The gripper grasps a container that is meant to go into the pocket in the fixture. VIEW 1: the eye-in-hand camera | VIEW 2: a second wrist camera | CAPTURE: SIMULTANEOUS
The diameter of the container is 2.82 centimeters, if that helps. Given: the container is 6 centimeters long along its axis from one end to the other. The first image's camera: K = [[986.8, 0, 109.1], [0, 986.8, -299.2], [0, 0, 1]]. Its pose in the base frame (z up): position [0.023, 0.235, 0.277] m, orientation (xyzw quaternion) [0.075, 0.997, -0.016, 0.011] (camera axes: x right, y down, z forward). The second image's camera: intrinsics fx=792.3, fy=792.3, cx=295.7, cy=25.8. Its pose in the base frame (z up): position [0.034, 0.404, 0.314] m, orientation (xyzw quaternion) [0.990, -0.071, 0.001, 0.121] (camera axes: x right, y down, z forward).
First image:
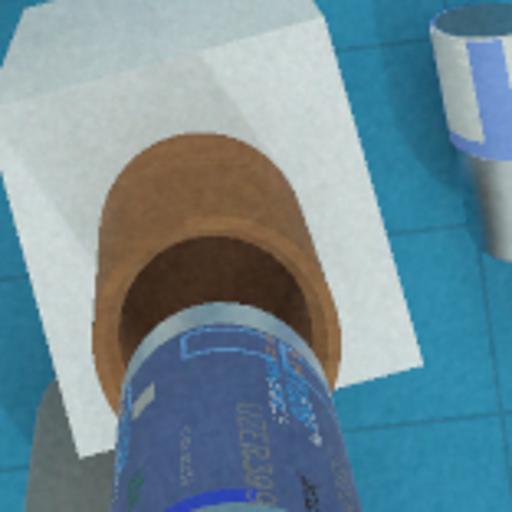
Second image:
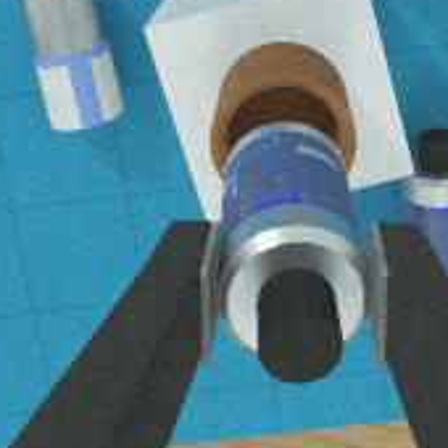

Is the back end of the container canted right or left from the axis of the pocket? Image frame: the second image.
Right
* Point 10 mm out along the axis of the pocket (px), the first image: [222, 386]
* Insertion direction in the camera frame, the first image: [0.02, 0.03, 1.00]
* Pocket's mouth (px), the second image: [283, 144]
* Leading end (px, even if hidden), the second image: [284, 173]
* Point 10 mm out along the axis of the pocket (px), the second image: [283, 160]
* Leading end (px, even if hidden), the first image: [225, 404]
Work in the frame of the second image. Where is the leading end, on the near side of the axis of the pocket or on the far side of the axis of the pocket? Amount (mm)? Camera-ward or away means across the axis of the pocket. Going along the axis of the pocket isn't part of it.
Far side, 1.1 mm
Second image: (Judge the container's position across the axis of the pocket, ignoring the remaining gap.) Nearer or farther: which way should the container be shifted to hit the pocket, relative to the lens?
Nearer
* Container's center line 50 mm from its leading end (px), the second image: [296, 307]
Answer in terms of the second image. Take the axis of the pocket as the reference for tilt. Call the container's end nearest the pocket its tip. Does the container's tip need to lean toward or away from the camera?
It needs to lean away from the camera.
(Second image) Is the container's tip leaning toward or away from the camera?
It's leaning toward the camera.
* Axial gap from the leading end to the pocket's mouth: 15.4 mm
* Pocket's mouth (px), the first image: [216, 342]
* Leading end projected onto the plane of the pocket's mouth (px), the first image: [215, 334]
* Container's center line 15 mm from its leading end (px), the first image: [232, 483]
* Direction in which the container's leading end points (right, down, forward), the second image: [-0.06, -0.29, 0.96]
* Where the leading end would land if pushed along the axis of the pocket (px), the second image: [283, 148]
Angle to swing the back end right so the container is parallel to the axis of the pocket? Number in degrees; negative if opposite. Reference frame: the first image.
2
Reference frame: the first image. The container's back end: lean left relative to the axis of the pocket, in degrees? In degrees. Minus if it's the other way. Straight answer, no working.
2
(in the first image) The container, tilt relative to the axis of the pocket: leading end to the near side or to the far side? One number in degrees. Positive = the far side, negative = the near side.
3
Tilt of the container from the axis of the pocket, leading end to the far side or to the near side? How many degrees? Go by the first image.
Far side, 3°
